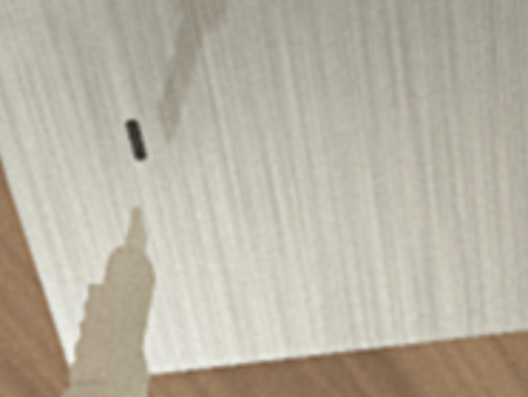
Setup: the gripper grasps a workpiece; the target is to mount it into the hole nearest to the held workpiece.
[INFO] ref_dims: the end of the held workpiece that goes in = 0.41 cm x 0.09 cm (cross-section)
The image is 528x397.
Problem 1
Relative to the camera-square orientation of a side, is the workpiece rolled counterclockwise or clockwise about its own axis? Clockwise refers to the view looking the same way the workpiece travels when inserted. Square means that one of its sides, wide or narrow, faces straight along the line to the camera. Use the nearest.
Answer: counterclockwise

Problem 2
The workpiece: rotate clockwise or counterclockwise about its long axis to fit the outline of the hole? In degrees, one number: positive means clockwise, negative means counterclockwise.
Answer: -1

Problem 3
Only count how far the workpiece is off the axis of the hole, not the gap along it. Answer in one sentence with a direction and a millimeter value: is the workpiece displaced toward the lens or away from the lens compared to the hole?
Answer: It is displaced 5.8 mm away from the lens.

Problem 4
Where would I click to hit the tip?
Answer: (140, 223)

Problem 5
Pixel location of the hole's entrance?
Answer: (136, 140)

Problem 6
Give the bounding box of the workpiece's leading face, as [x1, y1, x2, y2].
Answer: [131, 205, 148, 241]

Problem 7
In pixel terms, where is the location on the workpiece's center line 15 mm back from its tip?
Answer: (124, 307)

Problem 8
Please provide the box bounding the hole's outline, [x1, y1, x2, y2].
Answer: [125, 118, 146, 161]

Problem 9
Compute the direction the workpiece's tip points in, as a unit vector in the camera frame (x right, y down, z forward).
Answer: [-0.01, -0.69, 0.72]

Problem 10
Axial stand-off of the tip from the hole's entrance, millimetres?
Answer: 5.7 mm

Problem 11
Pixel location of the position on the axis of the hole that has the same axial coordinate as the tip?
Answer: (130, 168)

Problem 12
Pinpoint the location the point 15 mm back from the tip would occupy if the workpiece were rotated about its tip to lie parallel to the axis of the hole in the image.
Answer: (124, 307)

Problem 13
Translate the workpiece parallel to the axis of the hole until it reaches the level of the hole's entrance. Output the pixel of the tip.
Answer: (145, 194)
